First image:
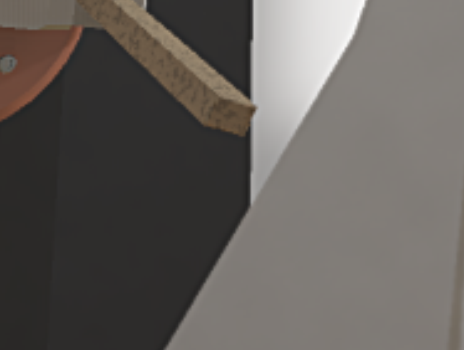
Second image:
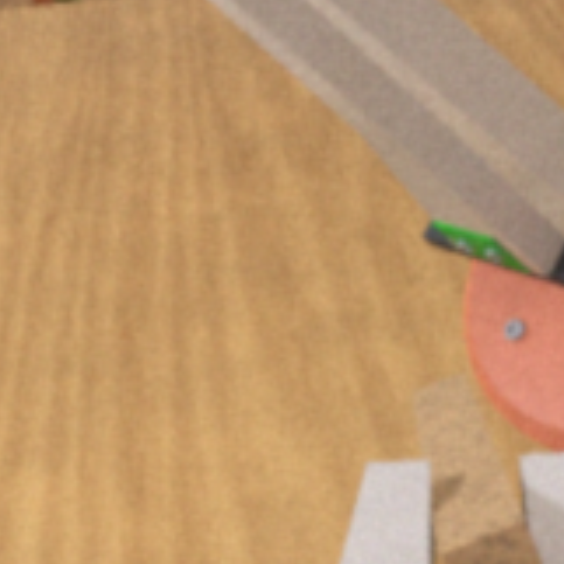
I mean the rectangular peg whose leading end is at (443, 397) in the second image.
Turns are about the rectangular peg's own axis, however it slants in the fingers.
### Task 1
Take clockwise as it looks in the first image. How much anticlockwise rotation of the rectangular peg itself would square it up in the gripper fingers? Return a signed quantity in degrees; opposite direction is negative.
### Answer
18

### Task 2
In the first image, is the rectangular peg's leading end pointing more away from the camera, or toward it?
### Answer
Toward

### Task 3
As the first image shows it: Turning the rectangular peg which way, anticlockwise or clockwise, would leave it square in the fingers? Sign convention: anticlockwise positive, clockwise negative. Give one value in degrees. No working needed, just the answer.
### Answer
18

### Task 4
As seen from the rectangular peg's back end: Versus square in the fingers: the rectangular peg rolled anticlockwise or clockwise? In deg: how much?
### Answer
Anticlockwise, 18 degrees

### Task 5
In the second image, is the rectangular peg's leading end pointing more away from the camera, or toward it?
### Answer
Away
